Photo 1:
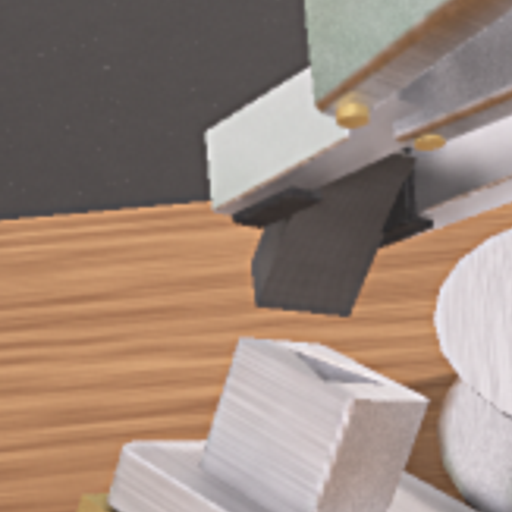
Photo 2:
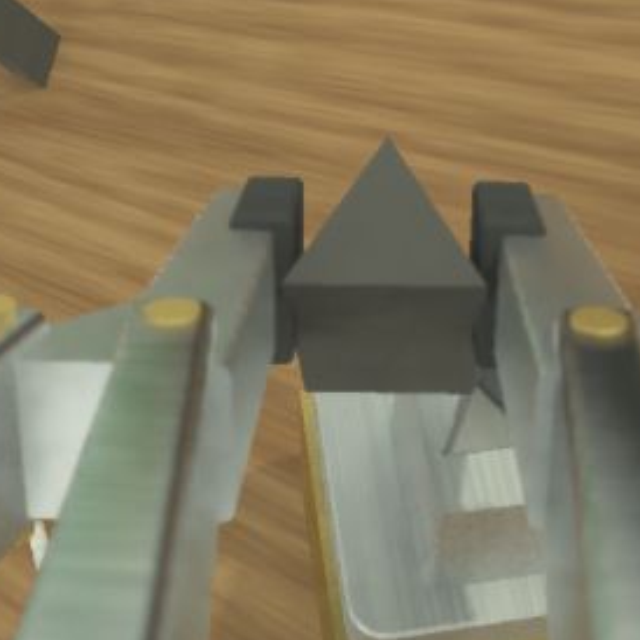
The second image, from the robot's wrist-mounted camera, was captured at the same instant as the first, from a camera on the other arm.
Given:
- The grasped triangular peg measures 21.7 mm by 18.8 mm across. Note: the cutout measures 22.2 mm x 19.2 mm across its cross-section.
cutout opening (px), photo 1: [335, 369]
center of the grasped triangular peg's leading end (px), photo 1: [285, 295]
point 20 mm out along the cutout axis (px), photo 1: [368, 272]
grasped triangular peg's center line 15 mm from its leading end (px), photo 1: [315, 220]
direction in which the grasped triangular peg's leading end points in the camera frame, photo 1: [-0.40, 0.82, 0.41]
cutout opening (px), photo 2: [510, 402]
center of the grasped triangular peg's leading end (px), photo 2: [389, 348]
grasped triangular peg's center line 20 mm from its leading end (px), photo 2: [387, 281]
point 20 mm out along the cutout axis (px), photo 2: [531, 323]
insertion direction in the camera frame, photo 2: [-0.04, 0.61, 0.79]
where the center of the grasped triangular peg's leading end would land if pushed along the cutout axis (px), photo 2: [385, 395]
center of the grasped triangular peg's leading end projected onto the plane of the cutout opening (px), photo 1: [265, 358]
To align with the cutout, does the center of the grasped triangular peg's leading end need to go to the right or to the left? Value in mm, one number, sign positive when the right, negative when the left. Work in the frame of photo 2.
17
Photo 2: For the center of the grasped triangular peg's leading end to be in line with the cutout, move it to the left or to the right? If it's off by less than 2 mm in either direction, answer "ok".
right
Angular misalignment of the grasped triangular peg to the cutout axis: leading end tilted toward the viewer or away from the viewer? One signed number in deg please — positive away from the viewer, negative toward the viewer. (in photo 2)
10
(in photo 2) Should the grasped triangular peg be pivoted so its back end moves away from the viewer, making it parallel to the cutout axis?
yes
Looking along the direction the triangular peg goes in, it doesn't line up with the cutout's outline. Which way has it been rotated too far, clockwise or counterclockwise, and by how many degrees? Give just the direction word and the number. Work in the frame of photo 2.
clockwise 11
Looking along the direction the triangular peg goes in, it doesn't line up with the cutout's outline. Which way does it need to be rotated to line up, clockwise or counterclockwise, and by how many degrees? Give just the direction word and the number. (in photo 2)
counterclockwise 11
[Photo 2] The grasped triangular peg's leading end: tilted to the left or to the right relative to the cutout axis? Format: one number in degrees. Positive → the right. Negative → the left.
2
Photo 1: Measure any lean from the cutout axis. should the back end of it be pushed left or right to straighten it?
left
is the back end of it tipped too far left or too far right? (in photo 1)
right
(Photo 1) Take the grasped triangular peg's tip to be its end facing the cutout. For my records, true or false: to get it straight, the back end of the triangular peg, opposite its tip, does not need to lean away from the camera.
False
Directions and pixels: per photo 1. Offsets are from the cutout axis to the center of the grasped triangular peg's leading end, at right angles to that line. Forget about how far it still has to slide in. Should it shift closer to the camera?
No
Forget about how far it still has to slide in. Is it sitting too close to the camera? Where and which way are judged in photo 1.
Yes
